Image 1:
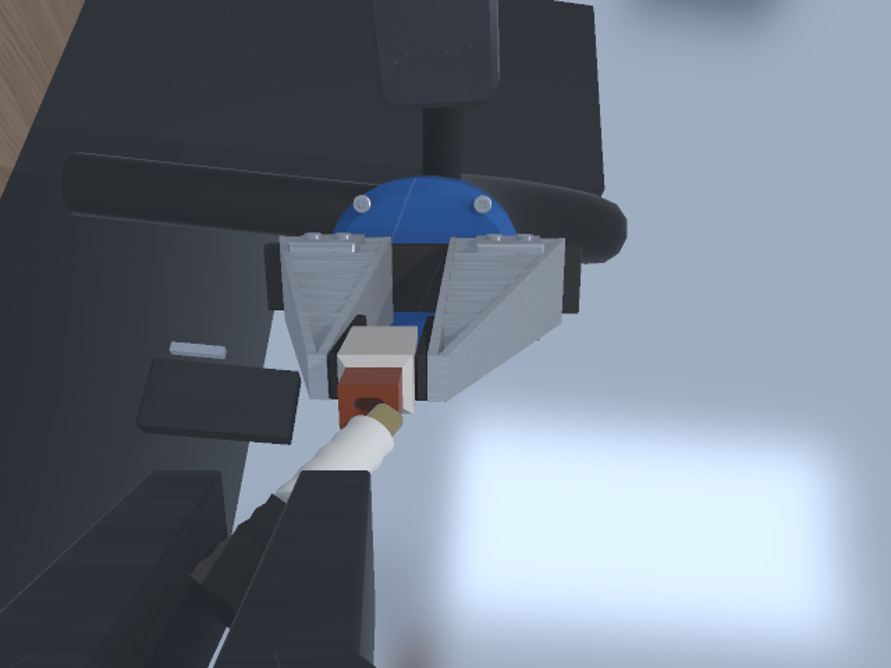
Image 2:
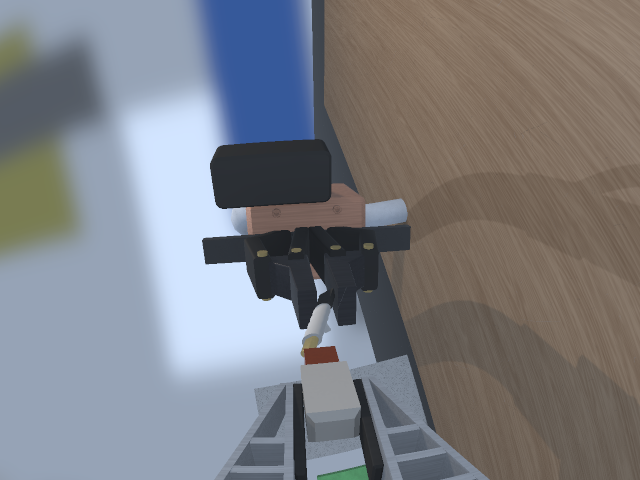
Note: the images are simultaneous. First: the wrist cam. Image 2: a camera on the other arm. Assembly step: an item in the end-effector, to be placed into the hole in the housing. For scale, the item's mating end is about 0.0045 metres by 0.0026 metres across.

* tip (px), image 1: (389, 415)
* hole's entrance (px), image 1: (368, 407)
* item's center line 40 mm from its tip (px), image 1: (217, 601)
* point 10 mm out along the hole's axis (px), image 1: (359, 436)
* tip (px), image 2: (307, 353)
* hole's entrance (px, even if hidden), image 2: (319, 357)
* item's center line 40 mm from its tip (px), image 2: (327, 293)
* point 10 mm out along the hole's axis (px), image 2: (315, 337)
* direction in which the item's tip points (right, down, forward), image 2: [-0.19, 0.29, -0.94]
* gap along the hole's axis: 2.6 mm
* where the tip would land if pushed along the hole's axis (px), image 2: (308, 358)
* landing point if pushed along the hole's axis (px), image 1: (391, 408)
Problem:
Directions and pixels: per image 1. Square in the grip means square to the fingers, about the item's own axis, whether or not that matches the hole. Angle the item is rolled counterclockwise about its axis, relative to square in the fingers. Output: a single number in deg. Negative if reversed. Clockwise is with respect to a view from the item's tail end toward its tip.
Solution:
-31
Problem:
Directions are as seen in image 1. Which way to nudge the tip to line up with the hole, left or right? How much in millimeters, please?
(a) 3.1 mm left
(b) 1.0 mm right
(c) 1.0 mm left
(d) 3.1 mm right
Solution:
a
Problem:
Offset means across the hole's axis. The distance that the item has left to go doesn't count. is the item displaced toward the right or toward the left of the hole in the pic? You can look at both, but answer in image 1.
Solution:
toward the right
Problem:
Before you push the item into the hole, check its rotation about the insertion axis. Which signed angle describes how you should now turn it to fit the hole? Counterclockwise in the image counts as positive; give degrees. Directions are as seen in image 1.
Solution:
+31°
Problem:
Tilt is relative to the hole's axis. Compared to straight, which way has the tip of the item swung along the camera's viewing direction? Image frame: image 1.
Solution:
Toward the camera
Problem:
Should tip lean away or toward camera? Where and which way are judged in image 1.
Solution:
away
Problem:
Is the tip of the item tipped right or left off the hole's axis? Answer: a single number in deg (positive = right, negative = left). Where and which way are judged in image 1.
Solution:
+15
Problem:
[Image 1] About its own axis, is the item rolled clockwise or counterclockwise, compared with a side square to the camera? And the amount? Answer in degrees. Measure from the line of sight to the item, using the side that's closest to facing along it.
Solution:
counterclockwise, 9°
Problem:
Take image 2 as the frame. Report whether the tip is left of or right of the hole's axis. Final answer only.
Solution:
left
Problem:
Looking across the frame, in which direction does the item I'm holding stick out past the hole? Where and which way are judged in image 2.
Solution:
To the left.
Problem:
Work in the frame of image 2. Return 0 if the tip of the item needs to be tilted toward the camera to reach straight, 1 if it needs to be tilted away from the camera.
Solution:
1
